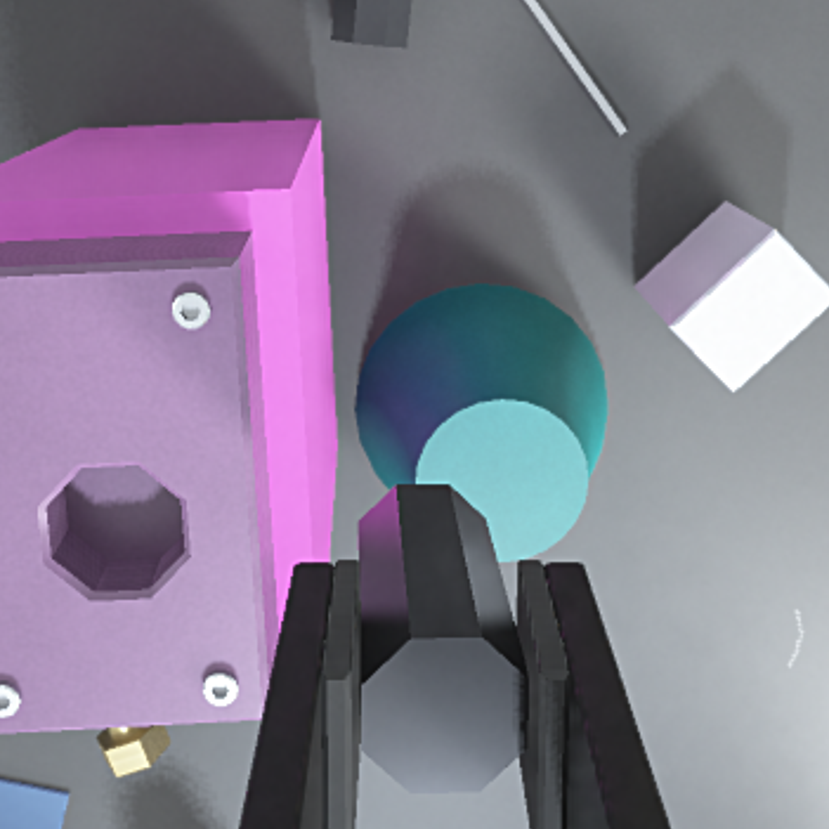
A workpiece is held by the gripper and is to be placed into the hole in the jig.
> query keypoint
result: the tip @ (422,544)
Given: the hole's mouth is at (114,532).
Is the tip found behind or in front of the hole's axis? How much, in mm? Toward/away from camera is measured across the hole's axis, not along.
8.9 mm in front
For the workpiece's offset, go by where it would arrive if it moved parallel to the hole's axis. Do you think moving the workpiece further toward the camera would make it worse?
Yes
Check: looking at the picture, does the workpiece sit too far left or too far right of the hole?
Too far right
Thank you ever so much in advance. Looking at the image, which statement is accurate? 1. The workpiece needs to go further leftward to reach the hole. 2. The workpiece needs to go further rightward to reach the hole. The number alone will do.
1
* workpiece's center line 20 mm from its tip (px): (435,639)
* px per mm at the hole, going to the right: 8.8
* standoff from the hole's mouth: 7.8 mm
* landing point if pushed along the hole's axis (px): (419,513)
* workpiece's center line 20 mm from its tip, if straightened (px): (431,644)
